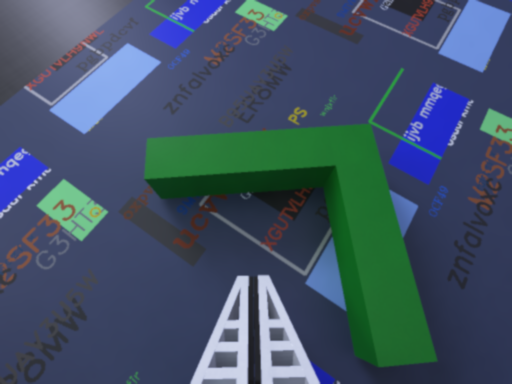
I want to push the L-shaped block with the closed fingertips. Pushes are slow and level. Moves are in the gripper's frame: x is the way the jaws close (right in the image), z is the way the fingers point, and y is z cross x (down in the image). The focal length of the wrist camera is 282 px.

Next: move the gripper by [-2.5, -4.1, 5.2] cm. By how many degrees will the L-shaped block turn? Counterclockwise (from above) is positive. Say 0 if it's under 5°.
-21

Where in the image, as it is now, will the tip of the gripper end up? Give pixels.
[197, 135]

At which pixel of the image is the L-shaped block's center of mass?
[303, 199]

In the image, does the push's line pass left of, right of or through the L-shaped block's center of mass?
Left of it

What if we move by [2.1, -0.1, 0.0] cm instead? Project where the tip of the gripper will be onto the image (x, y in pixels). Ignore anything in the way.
[309, 283]

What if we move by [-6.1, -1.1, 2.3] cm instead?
[108, 229]

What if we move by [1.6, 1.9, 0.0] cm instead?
[294, 317]

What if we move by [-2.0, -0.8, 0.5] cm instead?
[198, 261]
